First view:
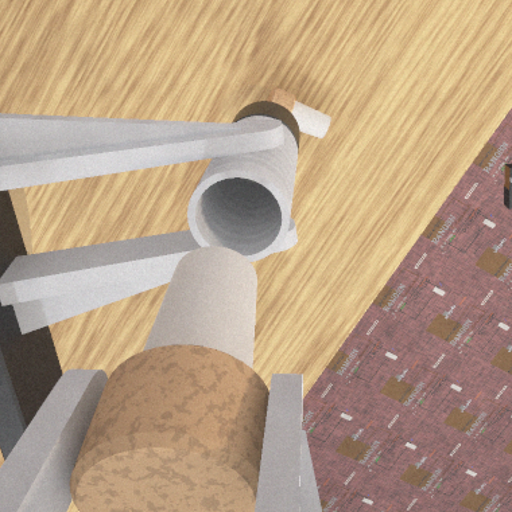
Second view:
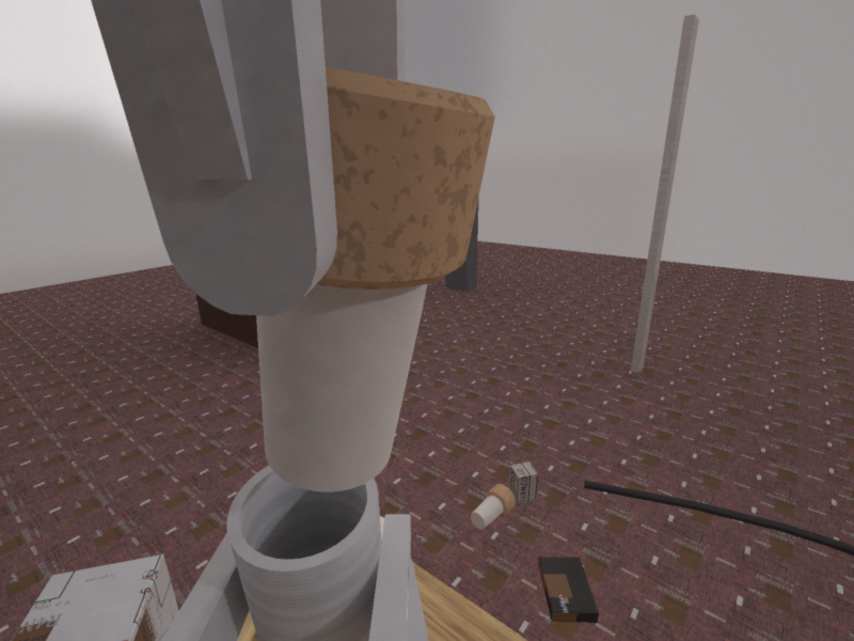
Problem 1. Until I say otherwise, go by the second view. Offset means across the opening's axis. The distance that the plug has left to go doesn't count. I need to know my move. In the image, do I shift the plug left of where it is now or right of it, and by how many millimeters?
Left of it, 3.8 mm
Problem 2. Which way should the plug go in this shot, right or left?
It should go left.
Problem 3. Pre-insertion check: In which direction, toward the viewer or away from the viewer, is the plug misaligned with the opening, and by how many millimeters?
Toward the viewer, 4.2 mm
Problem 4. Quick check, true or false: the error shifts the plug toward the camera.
True
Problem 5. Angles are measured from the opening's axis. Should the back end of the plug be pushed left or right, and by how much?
Left, 9°
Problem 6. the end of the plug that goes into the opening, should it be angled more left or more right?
right
